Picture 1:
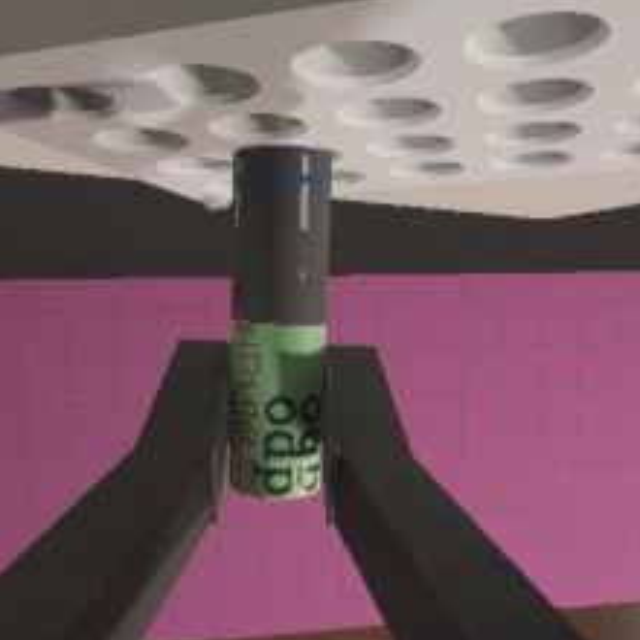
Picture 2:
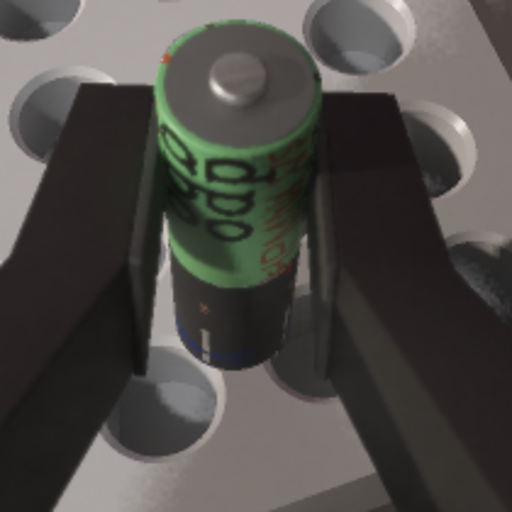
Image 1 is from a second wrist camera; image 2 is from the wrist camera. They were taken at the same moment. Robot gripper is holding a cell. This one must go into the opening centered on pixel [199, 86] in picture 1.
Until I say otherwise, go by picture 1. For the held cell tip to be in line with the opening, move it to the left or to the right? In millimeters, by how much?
left, 12 mm

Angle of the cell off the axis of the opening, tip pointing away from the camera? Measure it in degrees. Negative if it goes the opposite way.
-2

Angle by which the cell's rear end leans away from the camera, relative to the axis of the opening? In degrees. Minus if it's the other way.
2

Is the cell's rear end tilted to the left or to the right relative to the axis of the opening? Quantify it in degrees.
left, 3°
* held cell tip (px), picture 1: [283, 153]
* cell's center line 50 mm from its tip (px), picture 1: [274, 487]
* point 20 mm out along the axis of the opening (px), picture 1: [206, 232]
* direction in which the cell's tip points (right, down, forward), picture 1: [0.04, -0.98, -0.19]
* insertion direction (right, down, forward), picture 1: [-0.02, -0.99, -0.16]
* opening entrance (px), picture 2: [323, 341]
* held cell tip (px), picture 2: [232, 318]
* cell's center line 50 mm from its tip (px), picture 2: [239, 83]
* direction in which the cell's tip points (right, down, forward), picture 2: [-0.07, 0.46, 0.88]
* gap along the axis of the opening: 9 mm
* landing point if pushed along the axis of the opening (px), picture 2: [236, 343]
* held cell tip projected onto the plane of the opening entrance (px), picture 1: [281, 85]

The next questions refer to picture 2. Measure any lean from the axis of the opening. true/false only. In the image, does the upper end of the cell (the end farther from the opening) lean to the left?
false

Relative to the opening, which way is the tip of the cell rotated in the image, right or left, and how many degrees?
Left, 4 degrees
